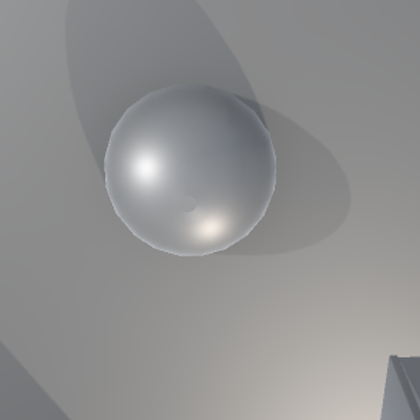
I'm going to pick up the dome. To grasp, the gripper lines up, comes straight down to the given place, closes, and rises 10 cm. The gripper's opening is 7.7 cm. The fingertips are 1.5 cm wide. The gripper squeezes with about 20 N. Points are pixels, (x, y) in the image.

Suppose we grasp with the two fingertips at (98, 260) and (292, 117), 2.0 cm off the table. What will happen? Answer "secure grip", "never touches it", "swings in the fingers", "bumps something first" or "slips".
slips
